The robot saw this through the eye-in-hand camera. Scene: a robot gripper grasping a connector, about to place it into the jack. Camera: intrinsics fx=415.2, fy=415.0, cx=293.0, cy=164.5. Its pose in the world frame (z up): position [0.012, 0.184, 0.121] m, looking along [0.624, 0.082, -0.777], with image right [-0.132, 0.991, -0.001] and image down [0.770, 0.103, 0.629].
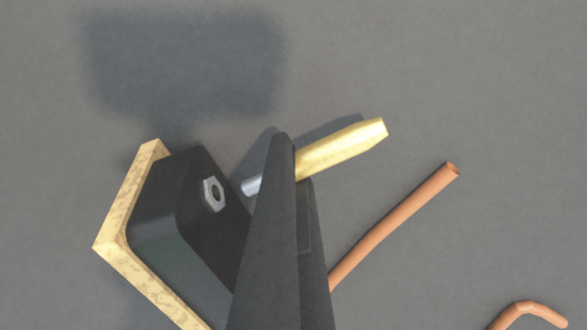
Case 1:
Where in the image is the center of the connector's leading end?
[244, 190]
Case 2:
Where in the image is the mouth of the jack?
[216, 193]
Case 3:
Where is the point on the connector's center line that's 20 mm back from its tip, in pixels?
[296, 166]
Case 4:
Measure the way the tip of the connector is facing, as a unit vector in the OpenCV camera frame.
[-0.86, 0.40, 0.31]
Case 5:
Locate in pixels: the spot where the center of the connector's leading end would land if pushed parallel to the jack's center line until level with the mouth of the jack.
[219, 197]
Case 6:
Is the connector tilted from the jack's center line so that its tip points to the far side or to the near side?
far side
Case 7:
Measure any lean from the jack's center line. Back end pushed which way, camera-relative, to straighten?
Away from the camera.
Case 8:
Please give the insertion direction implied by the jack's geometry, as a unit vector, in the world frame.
[0.50, -0.86, 0.00]
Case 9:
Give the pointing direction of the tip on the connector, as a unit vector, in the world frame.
[0.61, -0.79, 0.01]
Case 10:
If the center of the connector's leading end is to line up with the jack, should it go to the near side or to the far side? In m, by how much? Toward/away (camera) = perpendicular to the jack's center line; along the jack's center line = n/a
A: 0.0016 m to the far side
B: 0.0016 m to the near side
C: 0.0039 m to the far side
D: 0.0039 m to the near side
B
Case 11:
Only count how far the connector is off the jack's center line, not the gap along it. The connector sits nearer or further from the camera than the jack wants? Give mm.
Further, 1.6 mm.
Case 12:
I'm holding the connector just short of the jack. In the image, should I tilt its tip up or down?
Up
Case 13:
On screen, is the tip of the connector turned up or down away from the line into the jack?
down
